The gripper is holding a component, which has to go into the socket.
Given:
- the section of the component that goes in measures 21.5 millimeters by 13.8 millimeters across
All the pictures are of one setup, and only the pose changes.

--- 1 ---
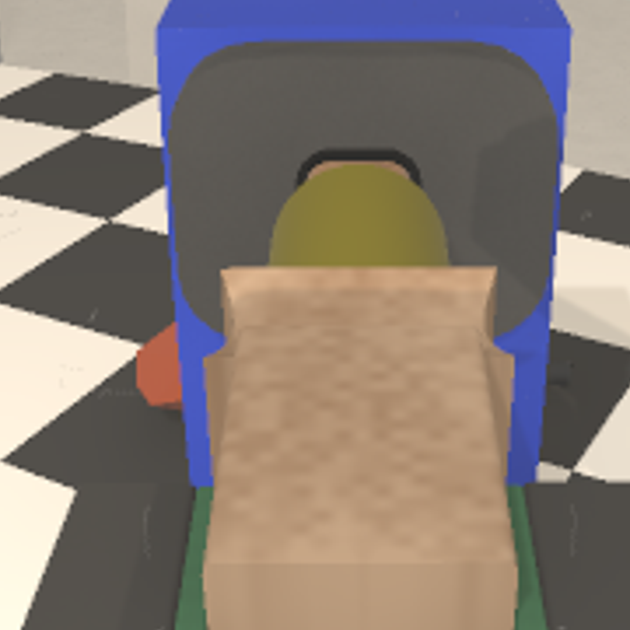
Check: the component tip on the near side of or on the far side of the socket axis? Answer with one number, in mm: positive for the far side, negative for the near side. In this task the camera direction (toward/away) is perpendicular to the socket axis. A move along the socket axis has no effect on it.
0
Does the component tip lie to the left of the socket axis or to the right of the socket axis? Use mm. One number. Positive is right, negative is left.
0
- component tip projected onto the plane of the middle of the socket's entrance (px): (358, 232)

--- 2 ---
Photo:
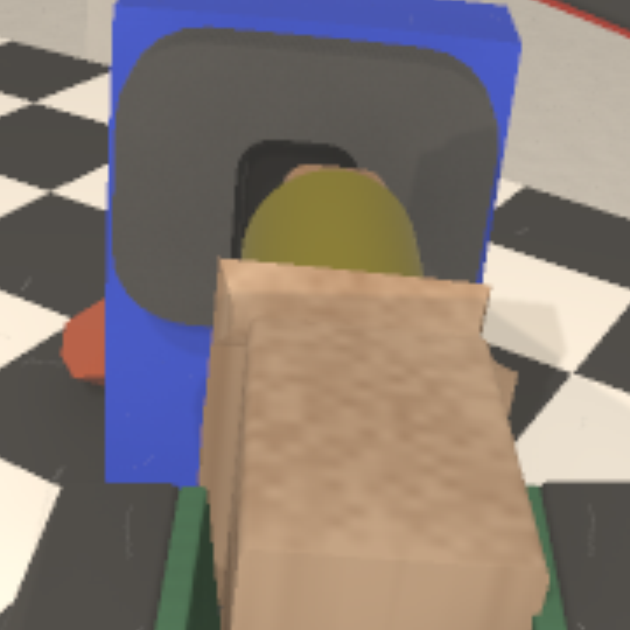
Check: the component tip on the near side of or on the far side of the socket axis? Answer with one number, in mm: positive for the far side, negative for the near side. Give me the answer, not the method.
0
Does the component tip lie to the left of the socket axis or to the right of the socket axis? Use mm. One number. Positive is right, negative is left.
5
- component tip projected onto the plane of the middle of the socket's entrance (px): (328, 229)

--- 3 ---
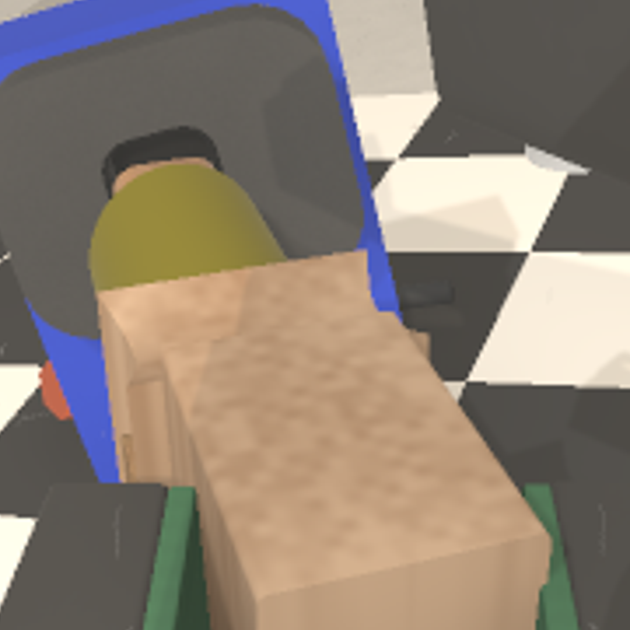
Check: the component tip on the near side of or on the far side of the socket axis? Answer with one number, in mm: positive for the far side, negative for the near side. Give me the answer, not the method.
-2
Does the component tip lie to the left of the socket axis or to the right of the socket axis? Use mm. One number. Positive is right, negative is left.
-1
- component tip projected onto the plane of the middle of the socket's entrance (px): (167, 194)

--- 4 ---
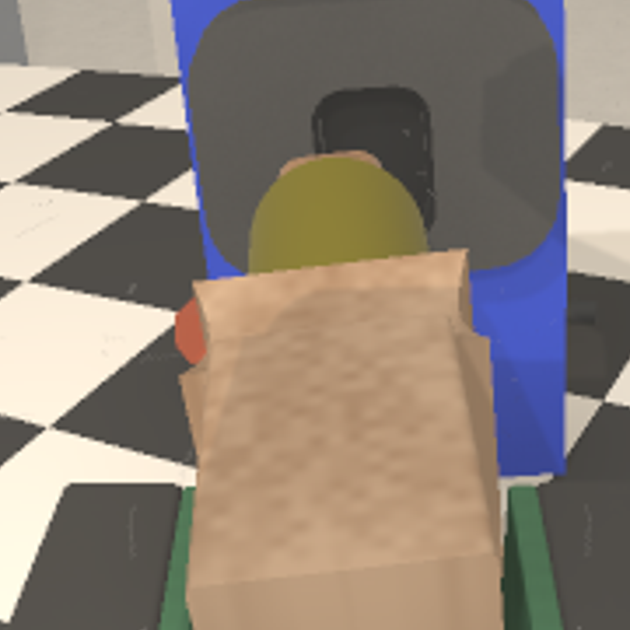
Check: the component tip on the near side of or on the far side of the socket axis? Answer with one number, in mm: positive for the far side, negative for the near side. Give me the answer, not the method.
3
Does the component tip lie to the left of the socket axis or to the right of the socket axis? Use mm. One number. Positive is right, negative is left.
-5
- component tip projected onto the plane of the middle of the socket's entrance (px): (338, 189)

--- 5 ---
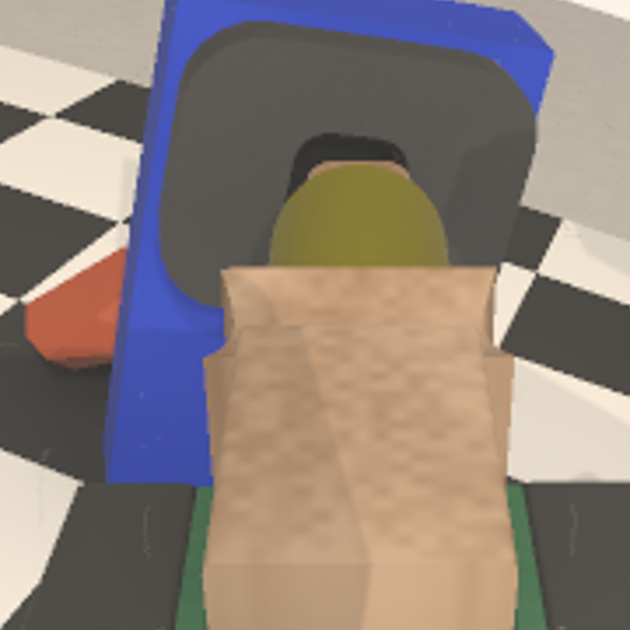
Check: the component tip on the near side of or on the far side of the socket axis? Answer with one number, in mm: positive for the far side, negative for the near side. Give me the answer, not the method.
-2
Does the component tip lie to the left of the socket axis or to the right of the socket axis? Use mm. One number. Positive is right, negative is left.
1
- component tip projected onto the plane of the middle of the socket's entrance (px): (344, 197)

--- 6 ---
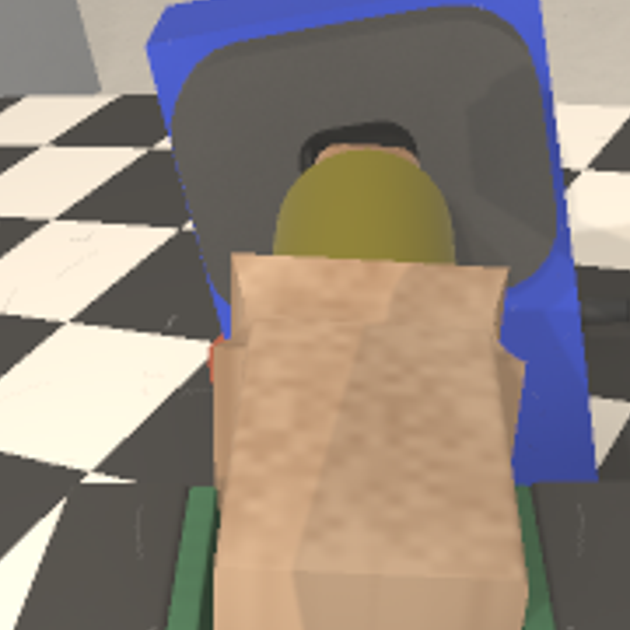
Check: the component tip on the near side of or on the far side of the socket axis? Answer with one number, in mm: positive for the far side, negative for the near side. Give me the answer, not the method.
-2
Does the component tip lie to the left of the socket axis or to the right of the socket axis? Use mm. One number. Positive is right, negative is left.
0
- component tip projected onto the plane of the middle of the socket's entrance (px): (365, 189)

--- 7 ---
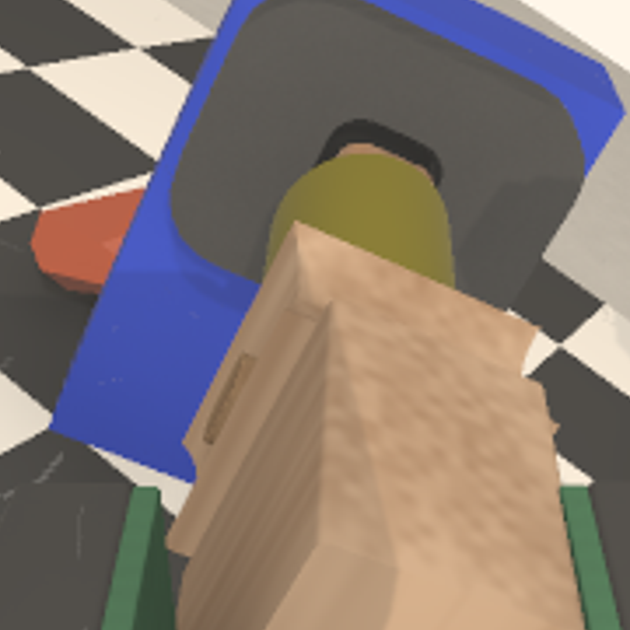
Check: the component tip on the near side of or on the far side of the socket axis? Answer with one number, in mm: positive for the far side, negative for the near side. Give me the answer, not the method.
0
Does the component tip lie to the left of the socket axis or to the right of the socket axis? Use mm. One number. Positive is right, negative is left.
0
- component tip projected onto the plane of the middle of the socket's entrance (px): (360, 204)

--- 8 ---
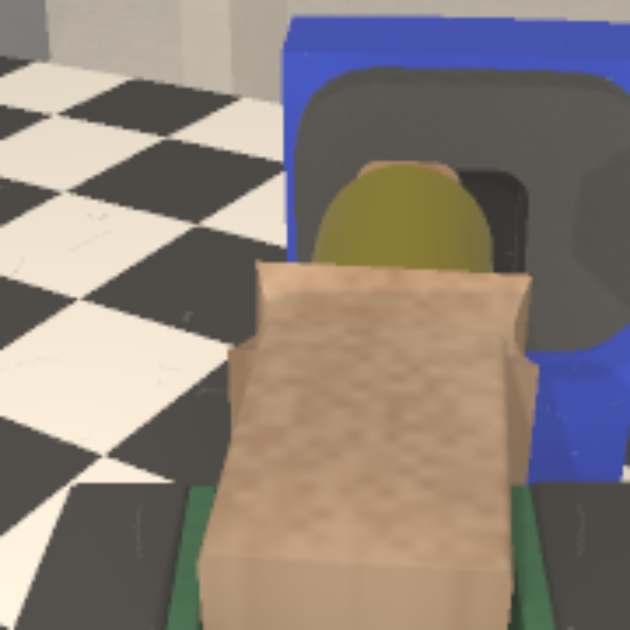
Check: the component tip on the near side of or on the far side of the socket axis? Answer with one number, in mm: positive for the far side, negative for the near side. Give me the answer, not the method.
-8
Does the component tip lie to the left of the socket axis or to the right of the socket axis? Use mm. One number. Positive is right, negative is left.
-8
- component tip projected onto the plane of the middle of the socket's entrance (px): (406, 201)
